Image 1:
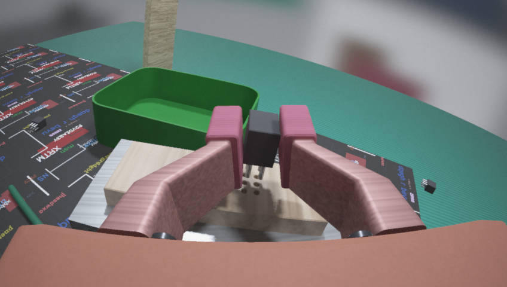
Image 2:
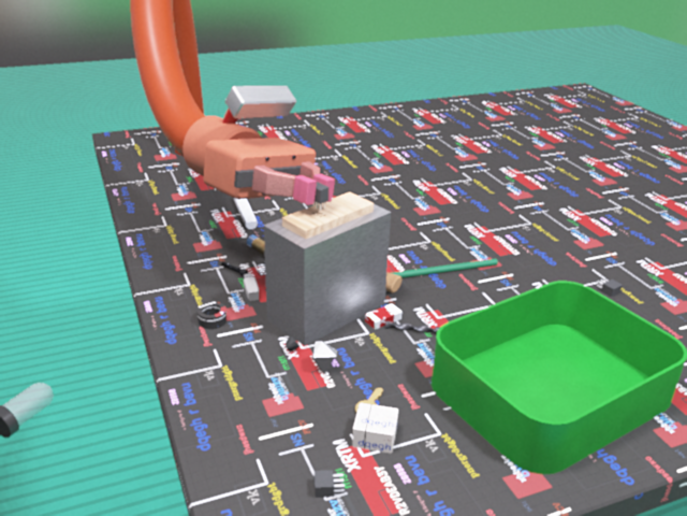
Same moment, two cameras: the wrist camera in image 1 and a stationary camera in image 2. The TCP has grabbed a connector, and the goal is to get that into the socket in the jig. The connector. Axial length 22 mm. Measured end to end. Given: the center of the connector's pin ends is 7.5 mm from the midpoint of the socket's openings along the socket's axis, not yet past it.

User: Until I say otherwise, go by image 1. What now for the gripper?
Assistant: It's lined up and straight, so guide it straight in.
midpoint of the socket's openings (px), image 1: (250, 183)
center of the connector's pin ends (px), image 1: (253, 169)
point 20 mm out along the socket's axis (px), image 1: (259, 143)
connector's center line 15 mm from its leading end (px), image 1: (260, 137)
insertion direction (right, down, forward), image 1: [-0.17, 0.83, 0.53]
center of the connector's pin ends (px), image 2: (318, 207)
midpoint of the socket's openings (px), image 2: (318, 214)
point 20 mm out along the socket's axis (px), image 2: (318, 195)
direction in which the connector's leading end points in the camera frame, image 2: [-0.03, 0.86, 0.50]
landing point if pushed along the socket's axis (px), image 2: (318, 214)
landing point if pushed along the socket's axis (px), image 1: (250, 183)
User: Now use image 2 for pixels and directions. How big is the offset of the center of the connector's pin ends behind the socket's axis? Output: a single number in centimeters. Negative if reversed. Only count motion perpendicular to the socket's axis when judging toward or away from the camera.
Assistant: -0.01
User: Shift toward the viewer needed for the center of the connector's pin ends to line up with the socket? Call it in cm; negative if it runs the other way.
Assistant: -0.01
